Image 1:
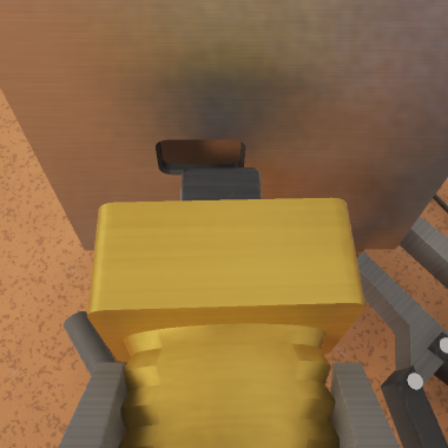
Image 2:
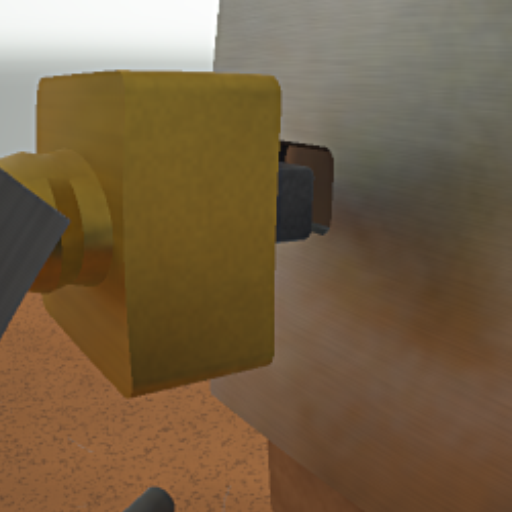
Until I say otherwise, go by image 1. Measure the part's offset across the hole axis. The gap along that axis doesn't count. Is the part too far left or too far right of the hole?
right

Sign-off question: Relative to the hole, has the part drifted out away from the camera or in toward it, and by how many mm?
Out away from the camera, 1.1 mm
